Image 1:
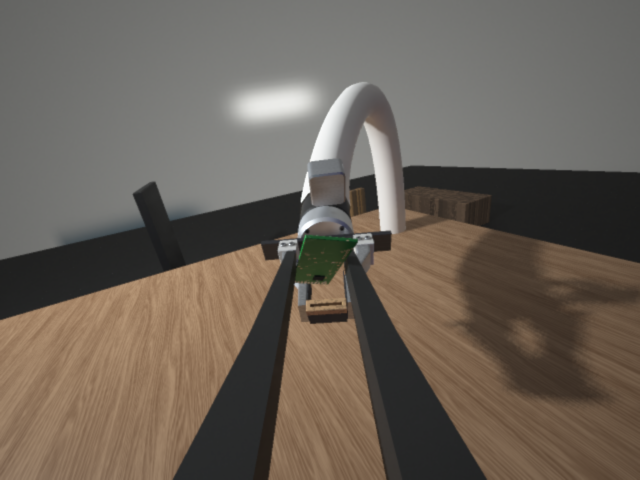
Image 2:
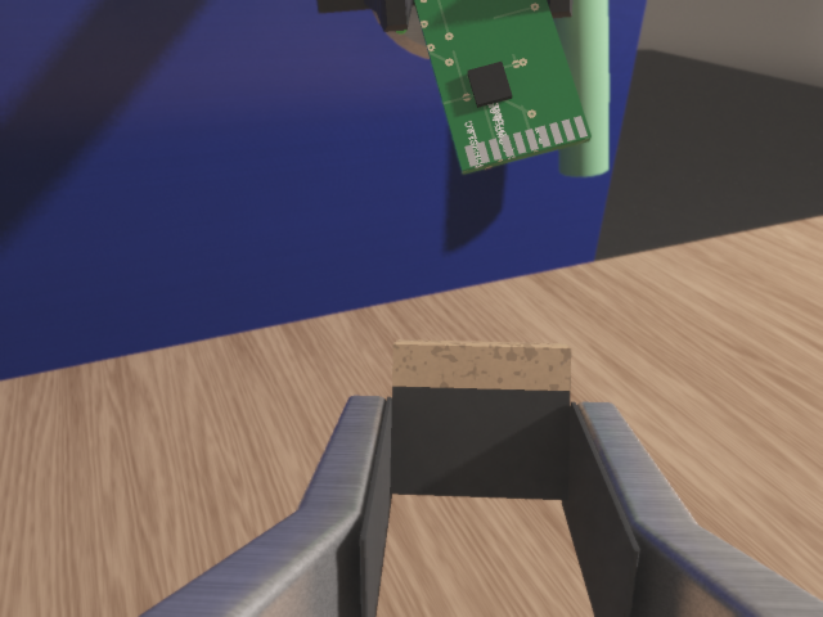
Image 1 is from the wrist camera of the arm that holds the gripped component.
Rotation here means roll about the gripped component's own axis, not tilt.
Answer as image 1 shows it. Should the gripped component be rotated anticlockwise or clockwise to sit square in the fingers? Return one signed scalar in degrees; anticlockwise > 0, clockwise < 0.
1
